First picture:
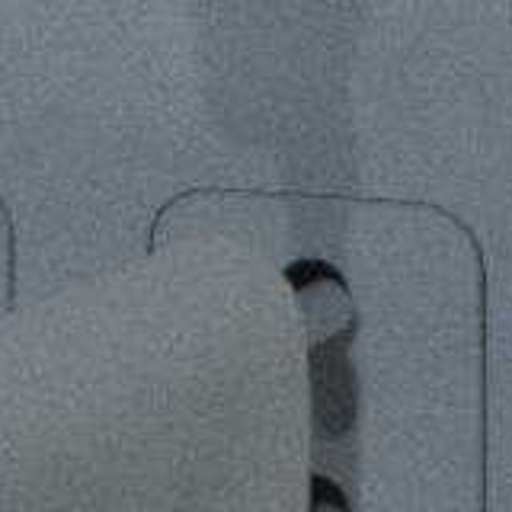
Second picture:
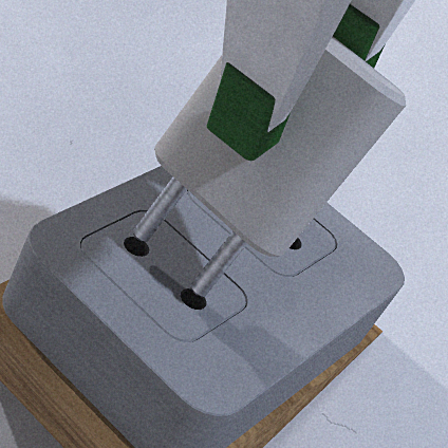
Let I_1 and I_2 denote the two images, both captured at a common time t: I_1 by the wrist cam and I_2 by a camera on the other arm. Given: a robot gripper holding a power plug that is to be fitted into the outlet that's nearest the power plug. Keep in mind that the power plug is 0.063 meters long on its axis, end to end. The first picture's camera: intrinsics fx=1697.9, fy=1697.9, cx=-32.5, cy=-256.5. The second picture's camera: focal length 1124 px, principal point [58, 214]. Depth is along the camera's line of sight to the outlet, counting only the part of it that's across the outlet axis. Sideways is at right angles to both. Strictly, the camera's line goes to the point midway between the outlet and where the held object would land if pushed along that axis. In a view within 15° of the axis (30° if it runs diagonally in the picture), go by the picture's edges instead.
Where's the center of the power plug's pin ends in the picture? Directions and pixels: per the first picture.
[331, 416]

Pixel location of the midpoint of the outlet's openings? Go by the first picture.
[312, 401]

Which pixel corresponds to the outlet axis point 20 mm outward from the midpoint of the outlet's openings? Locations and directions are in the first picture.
[294, 495]

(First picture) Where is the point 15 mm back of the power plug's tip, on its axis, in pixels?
[252, 471]

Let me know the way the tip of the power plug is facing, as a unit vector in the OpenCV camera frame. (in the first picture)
[0.59, 0.03, 0.81]

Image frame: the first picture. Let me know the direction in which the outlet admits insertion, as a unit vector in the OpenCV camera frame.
[0.27, 0.01, 0.96]

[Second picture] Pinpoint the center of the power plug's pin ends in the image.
[167, 264]

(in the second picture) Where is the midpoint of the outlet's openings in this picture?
[164, 272]

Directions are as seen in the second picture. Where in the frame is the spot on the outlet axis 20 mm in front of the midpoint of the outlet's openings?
[197, 212]

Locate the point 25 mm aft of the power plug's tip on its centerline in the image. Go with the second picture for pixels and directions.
[231, 181]

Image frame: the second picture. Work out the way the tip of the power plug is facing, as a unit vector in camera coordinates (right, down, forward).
[-0.54, 0.76, 0.37]

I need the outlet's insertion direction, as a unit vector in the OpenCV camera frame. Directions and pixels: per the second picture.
[-0.31, 0.71, 0.64]

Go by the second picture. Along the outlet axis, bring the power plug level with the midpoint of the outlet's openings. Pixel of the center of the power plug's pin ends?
[161, 276]

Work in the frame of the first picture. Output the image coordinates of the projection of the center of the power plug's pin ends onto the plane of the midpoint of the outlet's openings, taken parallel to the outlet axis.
[334, 399]

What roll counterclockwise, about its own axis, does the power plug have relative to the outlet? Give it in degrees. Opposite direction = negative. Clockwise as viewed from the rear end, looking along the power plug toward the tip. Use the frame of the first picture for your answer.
0.7

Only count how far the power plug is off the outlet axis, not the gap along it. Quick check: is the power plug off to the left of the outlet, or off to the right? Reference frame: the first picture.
It's off to the right.

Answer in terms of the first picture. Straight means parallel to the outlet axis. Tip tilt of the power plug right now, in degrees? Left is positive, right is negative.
-20.6°

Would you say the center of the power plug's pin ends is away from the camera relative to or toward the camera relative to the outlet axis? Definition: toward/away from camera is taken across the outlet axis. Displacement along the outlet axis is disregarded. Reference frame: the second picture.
toward

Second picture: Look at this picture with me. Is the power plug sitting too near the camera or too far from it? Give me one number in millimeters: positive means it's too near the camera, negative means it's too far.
+2 mm

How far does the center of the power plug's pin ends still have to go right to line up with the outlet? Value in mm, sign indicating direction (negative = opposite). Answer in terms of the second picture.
0
